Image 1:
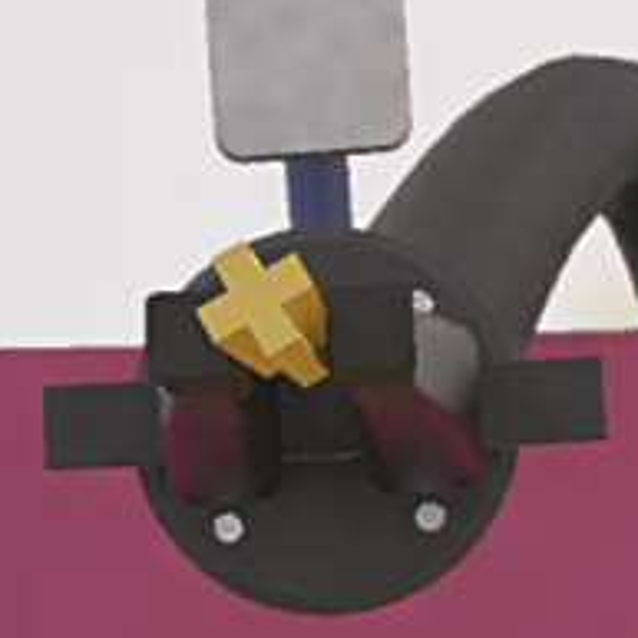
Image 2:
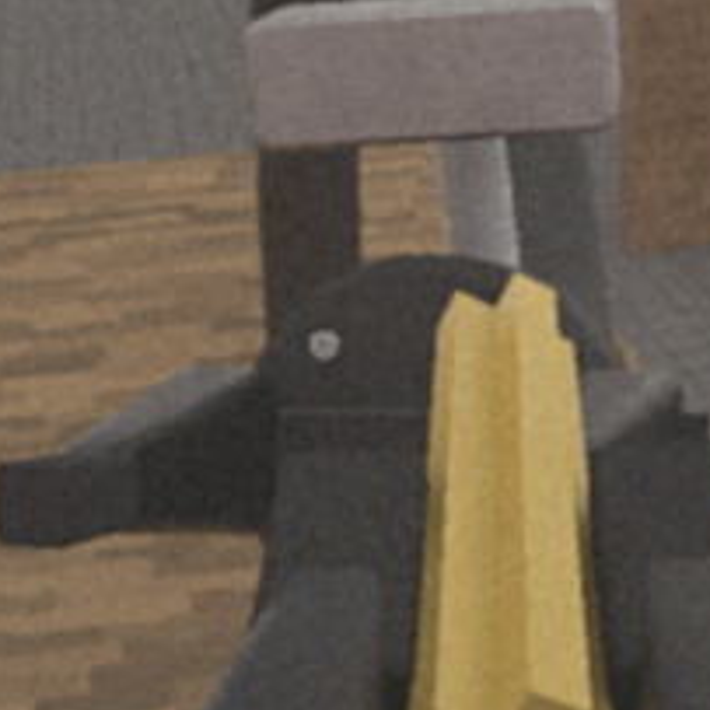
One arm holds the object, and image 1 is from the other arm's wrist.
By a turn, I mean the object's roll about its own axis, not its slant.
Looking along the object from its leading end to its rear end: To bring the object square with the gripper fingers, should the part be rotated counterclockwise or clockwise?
Clockwise
